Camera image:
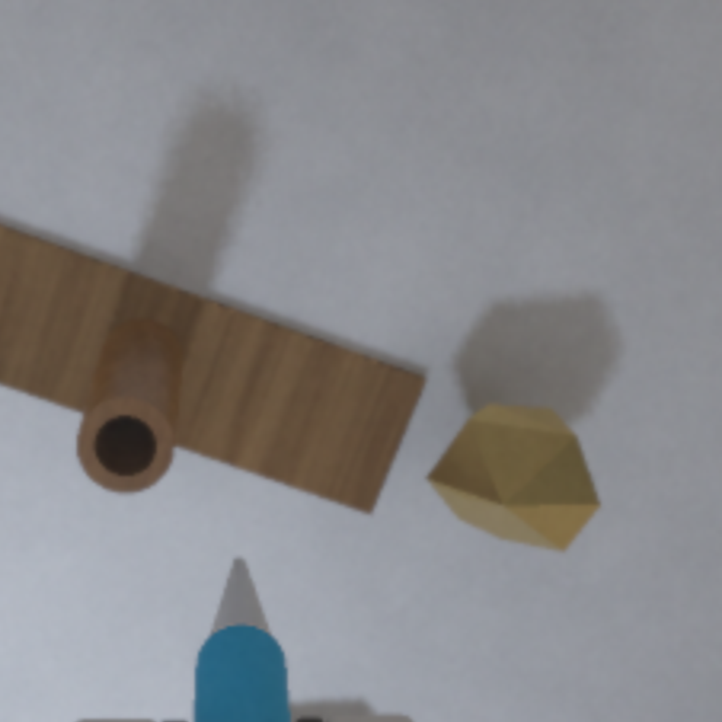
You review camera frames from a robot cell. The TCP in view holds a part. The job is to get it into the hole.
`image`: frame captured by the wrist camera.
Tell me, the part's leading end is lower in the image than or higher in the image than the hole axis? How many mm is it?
lower, 0.7 mm
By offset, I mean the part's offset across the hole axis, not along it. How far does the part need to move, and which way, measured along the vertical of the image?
0.7 mm toward the top
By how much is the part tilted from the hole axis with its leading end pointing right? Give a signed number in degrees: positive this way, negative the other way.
0
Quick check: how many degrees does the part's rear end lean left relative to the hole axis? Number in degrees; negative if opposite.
0
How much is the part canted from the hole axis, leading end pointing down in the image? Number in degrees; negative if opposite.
0
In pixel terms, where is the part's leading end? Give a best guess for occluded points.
[239, 563]
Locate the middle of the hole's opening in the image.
[125, 446]
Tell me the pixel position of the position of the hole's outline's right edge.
[156, 446]
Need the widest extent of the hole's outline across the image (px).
63 px
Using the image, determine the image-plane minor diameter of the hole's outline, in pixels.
60 px
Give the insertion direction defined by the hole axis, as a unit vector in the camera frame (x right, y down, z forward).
[0.04, -0.37, 0.93]
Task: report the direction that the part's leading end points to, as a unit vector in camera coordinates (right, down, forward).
[0.04, -0.37, 0.93]
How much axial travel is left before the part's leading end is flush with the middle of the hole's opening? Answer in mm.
51.7 mm
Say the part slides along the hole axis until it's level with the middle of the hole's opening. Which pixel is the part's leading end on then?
[237, 451]
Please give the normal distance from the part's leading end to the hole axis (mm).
16.4 mm
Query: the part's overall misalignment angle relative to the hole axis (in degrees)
0 degrees
